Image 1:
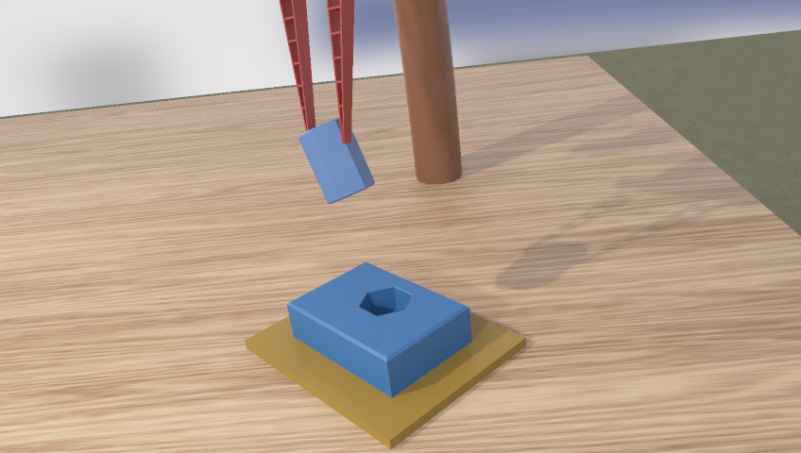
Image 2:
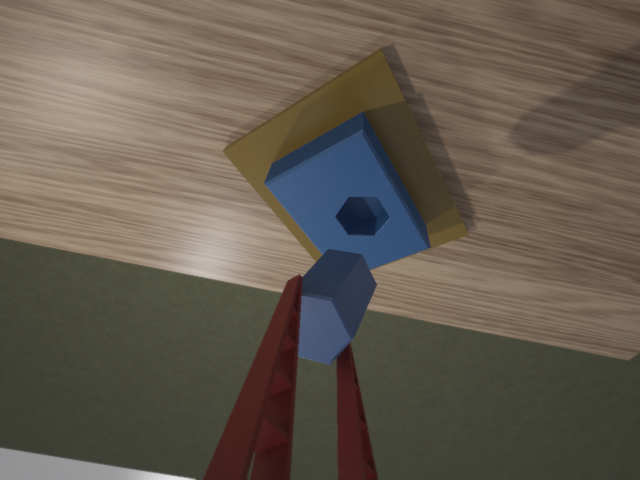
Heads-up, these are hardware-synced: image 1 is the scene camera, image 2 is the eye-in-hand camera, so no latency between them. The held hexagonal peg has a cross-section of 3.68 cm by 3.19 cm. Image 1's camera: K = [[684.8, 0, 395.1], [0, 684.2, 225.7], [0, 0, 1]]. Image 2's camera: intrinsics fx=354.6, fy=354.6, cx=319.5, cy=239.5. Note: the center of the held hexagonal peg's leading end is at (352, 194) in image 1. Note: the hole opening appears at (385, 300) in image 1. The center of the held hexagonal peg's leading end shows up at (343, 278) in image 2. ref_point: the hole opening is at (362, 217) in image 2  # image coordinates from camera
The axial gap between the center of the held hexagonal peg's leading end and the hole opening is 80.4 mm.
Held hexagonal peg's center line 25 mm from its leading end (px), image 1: (337, 161)
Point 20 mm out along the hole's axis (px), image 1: (382, 276)
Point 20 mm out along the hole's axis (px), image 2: (362, 234)
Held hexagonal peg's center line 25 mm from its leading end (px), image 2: (329, 299)
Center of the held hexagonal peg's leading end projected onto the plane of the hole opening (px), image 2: (348, 196)
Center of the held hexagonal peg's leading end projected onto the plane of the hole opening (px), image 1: (366, 291)

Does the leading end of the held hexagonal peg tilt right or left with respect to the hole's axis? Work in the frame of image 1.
Right

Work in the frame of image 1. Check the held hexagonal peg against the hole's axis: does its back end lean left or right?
Left

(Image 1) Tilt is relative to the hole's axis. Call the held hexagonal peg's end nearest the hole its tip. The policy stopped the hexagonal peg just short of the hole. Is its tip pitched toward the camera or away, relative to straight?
Its tip is pitched toward the camera.

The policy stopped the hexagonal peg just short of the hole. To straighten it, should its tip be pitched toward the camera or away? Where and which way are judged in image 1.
Its tip should be pitched away from the camera.

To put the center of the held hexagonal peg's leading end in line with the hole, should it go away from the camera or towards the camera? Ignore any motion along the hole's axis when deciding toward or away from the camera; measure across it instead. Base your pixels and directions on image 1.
Towards

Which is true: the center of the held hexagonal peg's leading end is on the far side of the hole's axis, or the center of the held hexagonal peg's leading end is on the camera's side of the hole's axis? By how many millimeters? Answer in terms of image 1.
17.1 mm to the far side

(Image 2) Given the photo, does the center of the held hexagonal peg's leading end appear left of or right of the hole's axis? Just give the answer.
Left

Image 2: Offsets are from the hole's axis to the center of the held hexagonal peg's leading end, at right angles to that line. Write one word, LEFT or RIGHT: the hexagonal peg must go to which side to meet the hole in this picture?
RIGHT
